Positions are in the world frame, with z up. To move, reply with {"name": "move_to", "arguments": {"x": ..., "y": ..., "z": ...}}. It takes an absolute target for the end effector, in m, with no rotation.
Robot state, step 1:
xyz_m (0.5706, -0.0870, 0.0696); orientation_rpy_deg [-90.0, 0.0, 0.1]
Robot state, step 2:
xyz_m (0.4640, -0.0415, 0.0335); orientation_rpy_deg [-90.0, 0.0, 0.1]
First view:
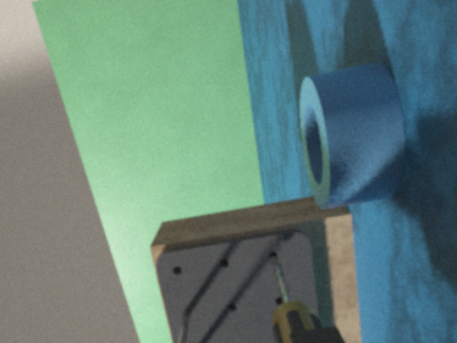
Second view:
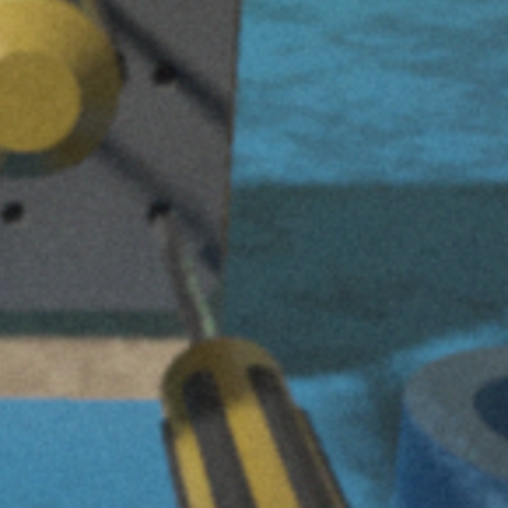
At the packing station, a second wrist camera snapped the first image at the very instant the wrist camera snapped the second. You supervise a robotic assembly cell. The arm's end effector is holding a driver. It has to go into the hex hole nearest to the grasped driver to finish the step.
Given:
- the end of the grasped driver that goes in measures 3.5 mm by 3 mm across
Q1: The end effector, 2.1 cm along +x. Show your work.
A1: Now at (0.4640, -0.0415, 0.0335)
Move by (0.0210, 0.0000, 0.0000)
x: 0.4640 + 0.0210 = 0.4850
y: -0.0415 + 0.0000 = -0.0415
z: 0.0335 + 0.0000 = 0.0335
Answer: {"name": "move_to", "arguments": {"x": 0.4850, "y": -0.0415, "z": 0.0335}}
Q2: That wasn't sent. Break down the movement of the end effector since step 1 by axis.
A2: (-0.1066, 0.0455, -0.0361)
